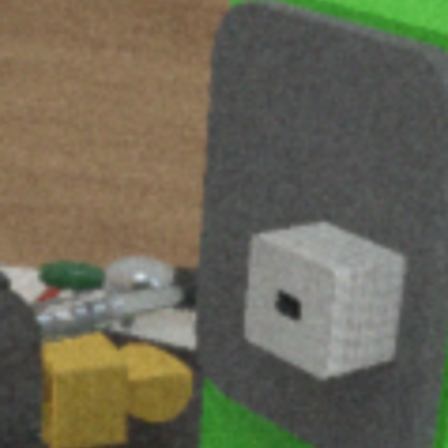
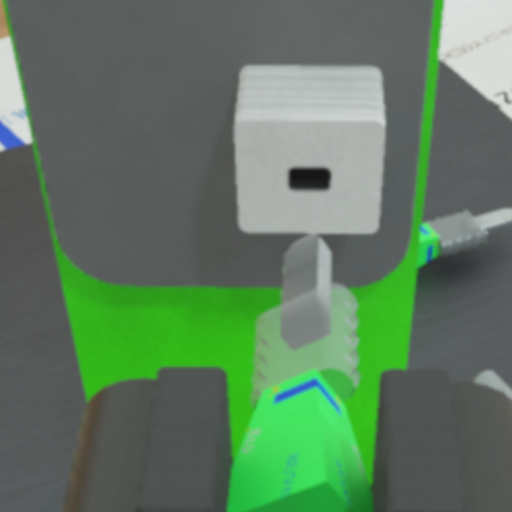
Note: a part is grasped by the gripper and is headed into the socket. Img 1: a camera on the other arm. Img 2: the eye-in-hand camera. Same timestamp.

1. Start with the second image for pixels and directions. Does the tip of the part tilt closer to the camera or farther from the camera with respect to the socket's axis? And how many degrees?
0 degrees
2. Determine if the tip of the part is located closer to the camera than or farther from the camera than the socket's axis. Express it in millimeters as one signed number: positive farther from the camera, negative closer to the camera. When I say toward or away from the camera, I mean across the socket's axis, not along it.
-5.5
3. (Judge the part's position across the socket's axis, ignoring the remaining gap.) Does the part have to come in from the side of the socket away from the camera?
No
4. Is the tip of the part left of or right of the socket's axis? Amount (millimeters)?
left, 0.1 mm
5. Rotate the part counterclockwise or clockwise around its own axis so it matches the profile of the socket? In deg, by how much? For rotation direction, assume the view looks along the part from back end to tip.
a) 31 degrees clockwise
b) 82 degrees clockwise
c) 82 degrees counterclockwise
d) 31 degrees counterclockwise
a
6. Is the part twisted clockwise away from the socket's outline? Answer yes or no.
No
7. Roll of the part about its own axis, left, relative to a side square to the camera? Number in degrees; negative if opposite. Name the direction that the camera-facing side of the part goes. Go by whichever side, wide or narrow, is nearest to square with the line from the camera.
32
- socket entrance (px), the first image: [288, 306]
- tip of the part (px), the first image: [176, 295]
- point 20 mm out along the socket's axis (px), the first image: [182, 329]
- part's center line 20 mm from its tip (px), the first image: [56, 320]
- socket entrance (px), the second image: [309, 179]
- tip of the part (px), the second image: [307, 242]
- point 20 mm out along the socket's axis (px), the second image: [307, 272]
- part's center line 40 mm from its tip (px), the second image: [301, 508]
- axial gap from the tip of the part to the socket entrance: 21.4 mm
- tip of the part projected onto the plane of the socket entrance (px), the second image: [309, 142]
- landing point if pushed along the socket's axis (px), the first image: [291, 271]
